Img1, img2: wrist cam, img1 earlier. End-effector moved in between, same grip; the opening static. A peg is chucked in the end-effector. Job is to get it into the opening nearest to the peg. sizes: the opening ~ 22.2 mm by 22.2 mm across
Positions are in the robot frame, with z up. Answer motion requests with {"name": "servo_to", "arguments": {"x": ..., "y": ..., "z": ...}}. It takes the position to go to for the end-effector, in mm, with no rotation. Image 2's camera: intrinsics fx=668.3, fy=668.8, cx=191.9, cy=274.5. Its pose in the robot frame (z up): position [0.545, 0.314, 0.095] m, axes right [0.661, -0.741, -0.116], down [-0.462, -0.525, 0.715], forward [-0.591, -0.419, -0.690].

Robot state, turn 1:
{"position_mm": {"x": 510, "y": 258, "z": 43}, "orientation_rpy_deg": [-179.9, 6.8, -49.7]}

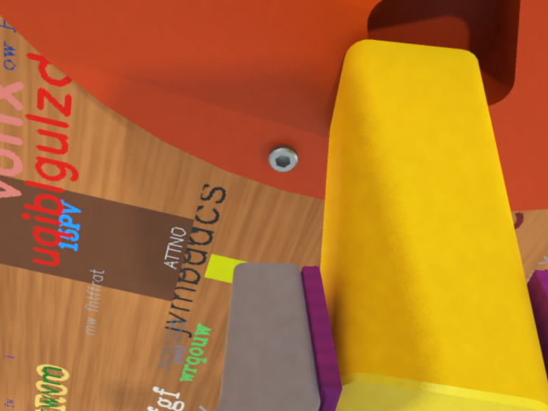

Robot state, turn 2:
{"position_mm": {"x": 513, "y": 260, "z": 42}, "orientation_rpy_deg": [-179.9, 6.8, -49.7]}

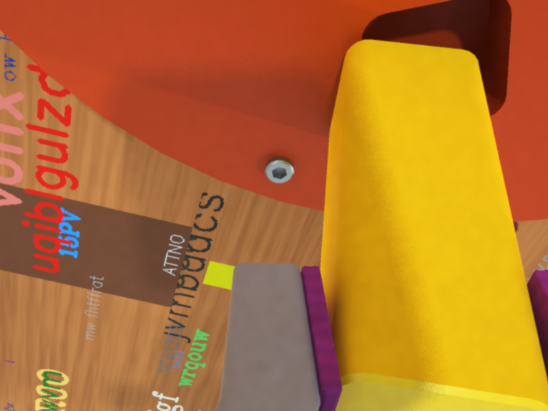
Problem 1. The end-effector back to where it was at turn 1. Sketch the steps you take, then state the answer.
Now at {"x": 513, "y": 260, "z": 42}
Move by {"x": -3, "y": -2, "z": 1}
x: 513 - 3 = 510
y: 260 - 2 = 258
z: 42 + 1 = 43
Answer: {"name": "servo_to", "arguments": {"x": 510, "y": 258, "z": 43}}
